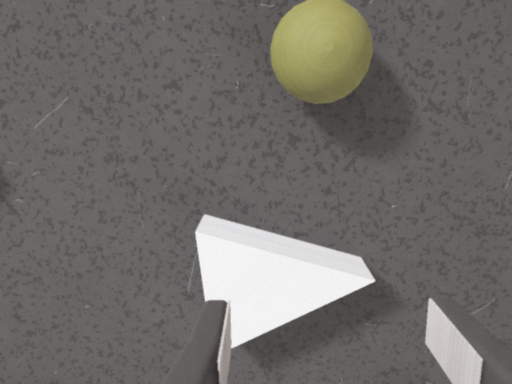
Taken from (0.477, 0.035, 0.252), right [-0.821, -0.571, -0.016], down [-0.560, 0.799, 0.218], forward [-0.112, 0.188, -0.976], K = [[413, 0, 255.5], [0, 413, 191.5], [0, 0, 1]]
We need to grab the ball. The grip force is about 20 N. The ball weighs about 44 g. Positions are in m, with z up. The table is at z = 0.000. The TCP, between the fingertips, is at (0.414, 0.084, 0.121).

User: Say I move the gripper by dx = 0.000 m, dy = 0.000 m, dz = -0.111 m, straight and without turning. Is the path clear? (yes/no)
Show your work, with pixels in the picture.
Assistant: Path of the gripper's tip: (328, 321) to (300, 226)
Height above the table: 0.121 m to 0.010 m
After 0.086 m, a finger hits the triangular block at (242, 244).
Answer: no

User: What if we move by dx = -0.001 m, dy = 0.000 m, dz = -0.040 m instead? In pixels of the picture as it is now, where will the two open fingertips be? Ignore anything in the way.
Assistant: (239, 276) and (393, 274)
